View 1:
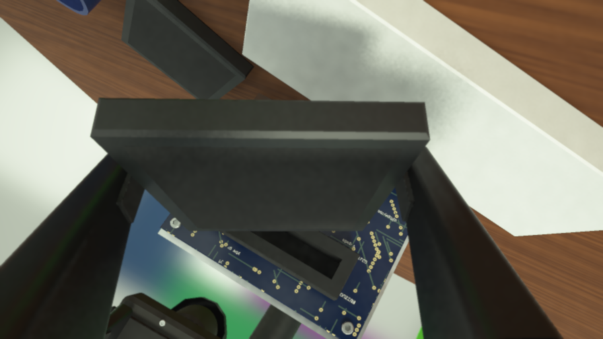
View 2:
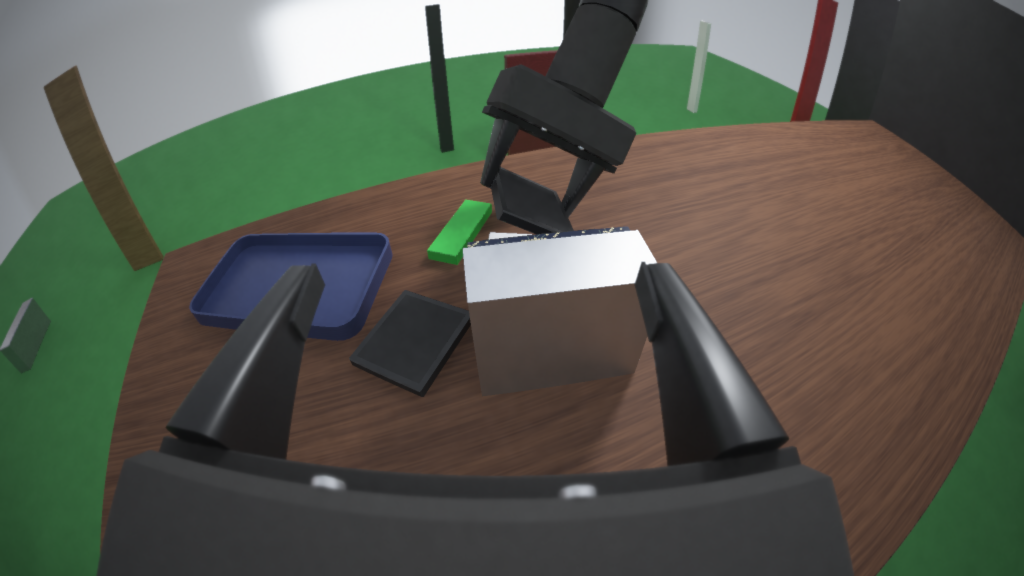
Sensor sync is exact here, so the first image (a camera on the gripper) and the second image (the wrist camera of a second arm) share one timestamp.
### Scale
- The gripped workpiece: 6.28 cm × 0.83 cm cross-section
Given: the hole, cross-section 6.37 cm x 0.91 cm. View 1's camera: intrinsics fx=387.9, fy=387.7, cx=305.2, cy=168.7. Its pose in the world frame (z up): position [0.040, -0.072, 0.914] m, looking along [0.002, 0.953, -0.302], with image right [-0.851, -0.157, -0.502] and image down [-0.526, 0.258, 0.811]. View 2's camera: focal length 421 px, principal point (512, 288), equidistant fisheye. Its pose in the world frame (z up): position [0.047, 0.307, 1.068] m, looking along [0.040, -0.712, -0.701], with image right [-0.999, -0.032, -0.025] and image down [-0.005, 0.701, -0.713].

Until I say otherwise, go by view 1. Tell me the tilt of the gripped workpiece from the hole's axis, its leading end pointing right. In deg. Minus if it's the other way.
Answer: -2

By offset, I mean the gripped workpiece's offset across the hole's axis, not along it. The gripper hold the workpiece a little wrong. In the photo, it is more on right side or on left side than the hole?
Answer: Right side

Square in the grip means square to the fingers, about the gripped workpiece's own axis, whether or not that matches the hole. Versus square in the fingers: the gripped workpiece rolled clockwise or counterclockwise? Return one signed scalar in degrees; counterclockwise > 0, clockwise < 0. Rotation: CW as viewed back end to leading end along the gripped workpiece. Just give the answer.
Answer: 0

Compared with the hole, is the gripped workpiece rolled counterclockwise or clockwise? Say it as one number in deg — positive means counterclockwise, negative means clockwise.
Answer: 31

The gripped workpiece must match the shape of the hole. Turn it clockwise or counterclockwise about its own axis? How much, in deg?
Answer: Clockwise, 31°

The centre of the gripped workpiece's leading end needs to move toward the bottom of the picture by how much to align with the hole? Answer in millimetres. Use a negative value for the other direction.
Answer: -0.2

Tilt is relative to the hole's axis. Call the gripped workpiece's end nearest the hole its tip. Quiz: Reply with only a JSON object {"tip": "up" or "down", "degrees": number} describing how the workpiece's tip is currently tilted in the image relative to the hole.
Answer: {"tip": "down", "degrees": 2}

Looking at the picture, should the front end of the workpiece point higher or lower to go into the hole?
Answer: higher

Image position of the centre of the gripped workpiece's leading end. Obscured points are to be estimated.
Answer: (276, 220)

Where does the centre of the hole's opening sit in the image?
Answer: (269, 229)

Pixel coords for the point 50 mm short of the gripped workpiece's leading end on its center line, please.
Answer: (270, 169)

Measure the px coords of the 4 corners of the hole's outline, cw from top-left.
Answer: (212, 184), (342, 259), (331, 279), (200, 201)

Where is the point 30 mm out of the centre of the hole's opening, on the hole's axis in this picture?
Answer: (262, 212)

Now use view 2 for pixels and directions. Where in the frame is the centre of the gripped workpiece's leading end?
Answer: (539, 230)

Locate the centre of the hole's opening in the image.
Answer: (539, 245)

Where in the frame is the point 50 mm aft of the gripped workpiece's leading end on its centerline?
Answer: (527, 196)

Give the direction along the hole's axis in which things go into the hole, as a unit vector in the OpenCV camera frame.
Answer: [0.14, 0.69, -0.71]

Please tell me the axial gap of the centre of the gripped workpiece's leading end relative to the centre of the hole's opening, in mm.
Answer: 18.4 mm

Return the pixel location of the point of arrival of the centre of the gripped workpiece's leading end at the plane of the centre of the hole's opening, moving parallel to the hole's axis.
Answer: (544, 247)

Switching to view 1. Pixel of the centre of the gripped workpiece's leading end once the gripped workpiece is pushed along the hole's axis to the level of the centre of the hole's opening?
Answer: (279, 230)
